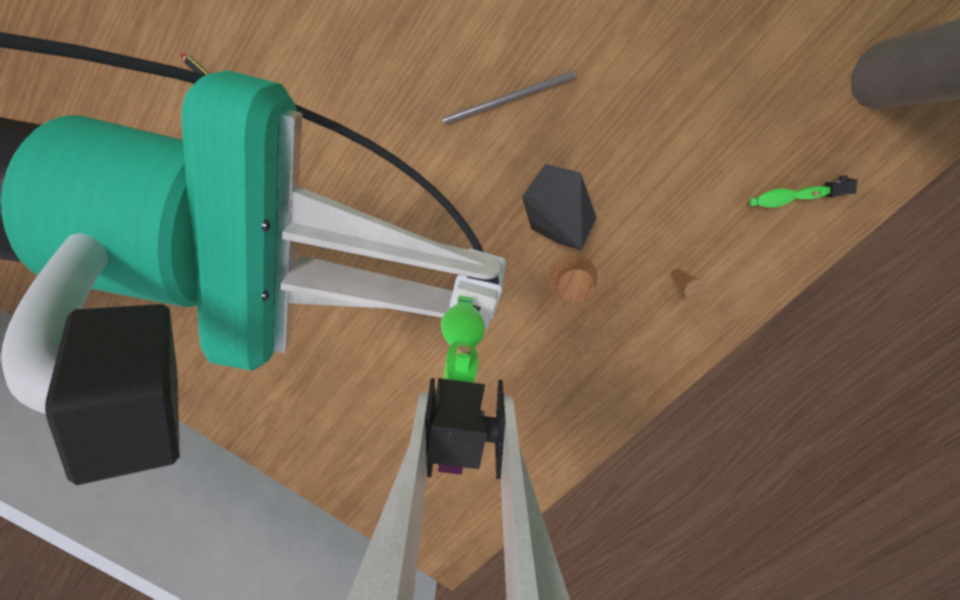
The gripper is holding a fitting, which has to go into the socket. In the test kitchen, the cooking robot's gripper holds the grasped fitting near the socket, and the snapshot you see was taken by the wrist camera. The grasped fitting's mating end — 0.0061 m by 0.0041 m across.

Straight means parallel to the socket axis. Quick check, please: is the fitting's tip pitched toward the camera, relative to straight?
No

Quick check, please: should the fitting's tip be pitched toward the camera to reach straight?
Yes

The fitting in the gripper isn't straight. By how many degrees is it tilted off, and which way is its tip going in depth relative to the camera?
7°, tip away from the camera

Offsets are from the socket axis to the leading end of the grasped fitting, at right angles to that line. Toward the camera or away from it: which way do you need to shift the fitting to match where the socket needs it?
Away

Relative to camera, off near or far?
Near

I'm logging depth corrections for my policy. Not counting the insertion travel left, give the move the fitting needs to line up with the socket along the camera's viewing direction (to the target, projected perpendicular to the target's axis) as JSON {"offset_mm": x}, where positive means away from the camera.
{"offset_mm": 6}

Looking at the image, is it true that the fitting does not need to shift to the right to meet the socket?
No

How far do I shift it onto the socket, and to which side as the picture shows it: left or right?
4 mm to the right

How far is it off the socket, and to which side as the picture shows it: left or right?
4 mm to the left

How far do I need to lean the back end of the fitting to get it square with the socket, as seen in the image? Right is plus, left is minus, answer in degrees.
-5°
